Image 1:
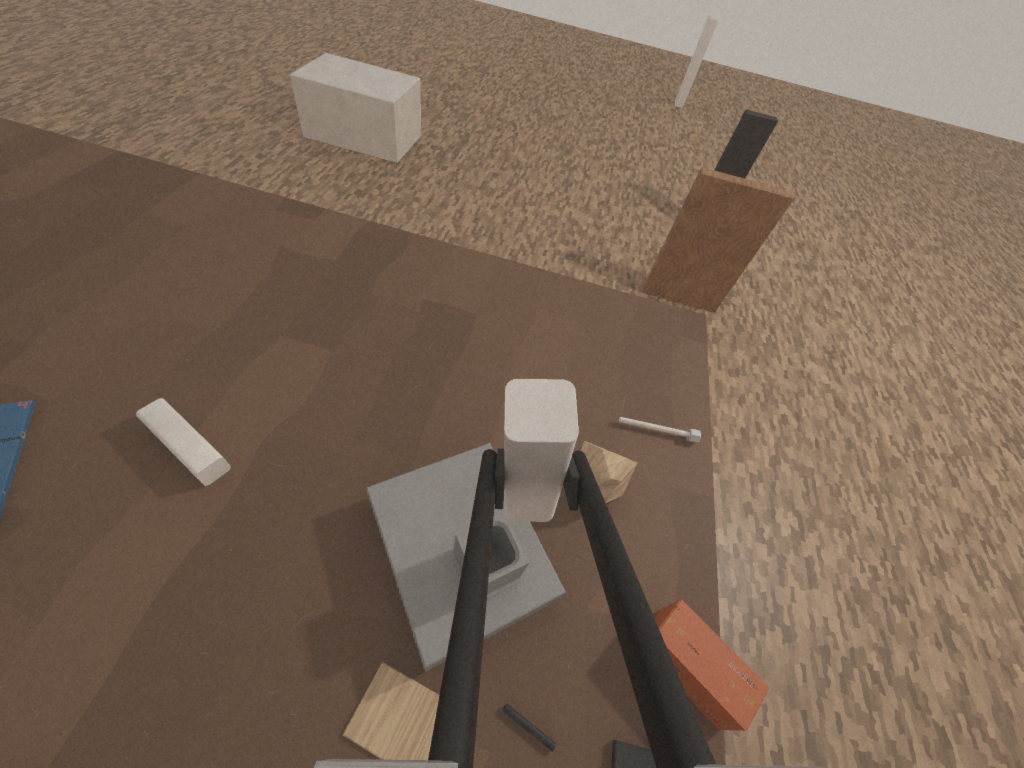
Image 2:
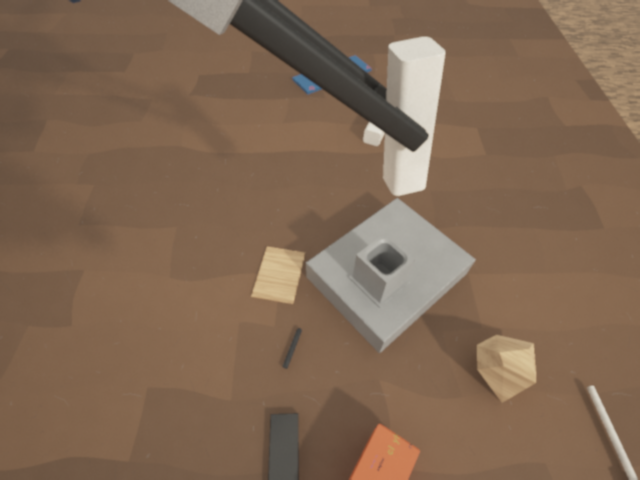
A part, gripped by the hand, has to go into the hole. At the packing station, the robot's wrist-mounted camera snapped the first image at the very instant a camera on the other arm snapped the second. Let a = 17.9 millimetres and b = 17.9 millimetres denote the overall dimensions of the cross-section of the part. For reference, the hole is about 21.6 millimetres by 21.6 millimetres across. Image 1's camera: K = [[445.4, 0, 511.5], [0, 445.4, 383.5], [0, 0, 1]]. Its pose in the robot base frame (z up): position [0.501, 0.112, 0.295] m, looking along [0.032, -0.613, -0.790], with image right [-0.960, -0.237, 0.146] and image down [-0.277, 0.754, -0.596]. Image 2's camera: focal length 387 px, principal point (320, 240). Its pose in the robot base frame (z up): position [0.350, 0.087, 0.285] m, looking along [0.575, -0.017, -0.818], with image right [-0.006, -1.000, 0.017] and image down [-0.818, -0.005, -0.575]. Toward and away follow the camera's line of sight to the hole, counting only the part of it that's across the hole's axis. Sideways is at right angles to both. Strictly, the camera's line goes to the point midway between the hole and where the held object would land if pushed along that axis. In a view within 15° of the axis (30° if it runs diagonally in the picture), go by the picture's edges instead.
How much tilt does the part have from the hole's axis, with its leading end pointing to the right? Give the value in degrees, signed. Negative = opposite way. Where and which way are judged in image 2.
7.9

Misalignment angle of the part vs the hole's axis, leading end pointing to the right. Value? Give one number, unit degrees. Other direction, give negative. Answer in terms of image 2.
7.9

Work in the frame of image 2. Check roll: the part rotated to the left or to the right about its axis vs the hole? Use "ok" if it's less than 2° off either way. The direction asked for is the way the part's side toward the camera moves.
Left

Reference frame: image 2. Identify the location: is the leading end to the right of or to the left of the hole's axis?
Left

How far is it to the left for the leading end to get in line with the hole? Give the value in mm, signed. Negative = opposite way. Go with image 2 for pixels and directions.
-1.9

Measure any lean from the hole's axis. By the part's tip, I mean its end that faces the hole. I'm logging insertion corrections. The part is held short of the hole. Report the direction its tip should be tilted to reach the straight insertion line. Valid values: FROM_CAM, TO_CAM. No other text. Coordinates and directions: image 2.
FROM_CAM

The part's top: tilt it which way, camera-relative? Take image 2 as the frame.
Toward the camera.

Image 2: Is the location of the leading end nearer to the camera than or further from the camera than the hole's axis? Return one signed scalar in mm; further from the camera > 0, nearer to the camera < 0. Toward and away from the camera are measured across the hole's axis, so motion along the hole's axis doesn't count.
-7.2

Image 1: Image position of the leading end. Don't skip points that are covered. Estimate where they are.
(529, 497)

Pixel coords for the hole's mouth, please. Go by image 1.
(492, 548)

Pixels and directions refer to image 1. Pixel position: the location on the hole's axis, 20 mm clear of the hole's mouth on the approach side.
(496, 535)

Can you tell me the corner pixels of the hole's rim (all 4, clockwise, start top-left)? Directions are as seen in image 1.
(465, 537), (501, 521), (519, 559), (481, 577)

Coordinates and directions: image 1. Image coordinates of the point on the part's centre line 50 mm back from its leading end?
(536, 439)

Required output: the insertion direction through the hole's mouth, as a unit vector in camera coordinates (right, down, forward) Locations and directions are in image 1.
[-0.15, 0.60, 0.79]

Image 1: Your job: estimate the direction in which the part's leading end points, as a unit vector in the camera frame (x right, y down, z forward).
[-0.01, 0.54, 0.84]

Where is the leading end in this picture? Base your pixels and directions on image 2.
(403, 181)

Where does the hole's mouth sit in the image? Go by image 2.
(385, 256)

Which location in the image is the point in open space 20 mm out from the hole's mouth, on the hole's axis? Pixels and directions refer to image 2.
(390, 240)

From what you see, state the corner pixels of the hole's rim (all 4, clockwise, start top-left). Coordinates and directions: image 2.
(364, 255), (385, 238), (407, 258), (386, 275)

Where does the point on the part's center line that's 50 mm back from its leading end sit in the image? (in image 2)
(412, 89)

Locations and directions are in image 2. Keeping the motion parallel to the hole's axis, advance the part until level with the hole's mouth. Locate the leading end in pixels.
(380, 264)

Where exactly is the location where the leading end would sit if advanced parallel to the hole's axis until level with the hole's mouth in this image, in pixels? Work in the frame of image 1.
(501, 559)
